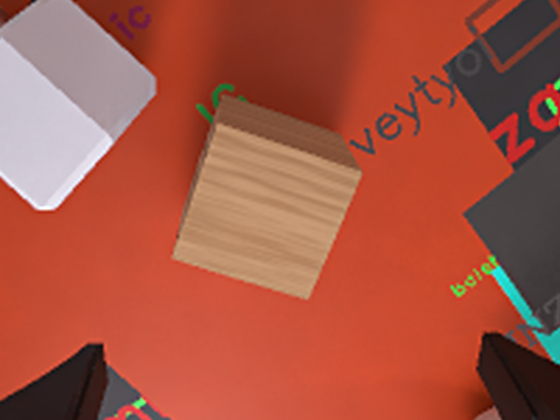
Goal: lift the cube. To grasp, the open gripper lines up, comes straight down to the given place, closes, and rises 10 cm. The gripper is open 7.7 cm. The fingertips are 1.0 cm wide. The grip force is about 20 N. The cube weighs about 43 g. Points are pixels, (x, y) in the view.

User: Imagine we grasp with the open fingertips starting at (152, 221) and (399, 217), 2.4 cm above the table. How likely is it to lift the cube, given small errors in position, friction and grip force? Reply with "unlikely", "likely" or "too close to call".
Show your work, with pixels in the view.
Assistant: Way in: clear.
The fingers overlap it by 1.8 cm from their tips.
Width at the pads: 4.5 cm
Once gripped, the pads press on it about 10° from head-on.
Weight: about 43 g
Center of mass: (263, 191), 0.9 cm horizontally from the middle of where it's gripped
The pads can hold that.
Answer: likely
